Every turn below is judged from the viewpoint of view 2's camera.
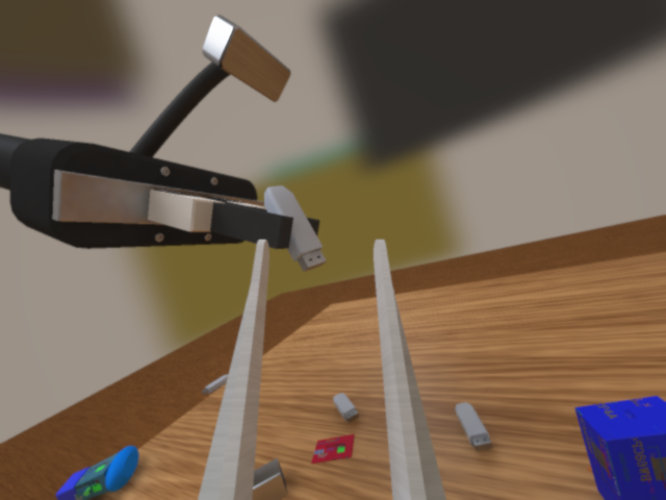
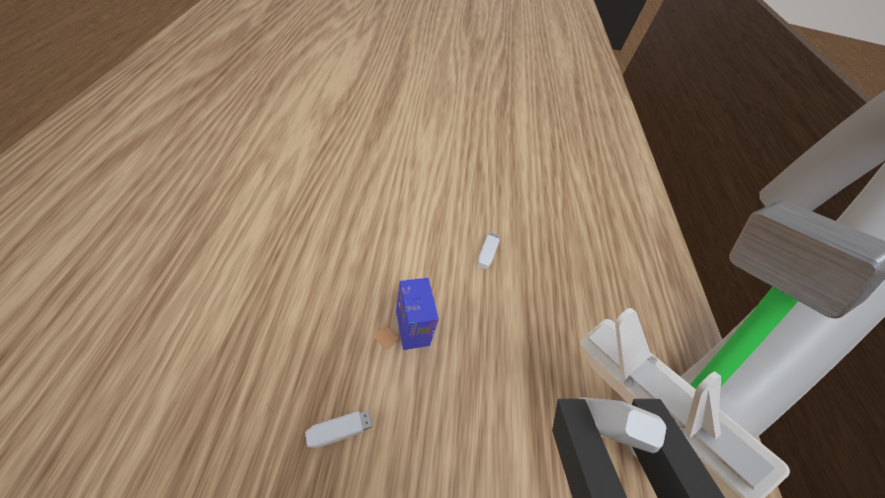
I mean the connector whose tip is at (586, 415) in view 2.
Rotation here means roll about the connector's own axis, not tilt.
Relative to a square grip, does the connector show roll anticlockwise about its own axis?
No

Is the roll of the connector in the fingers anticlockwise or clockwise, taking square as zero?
Clockwise
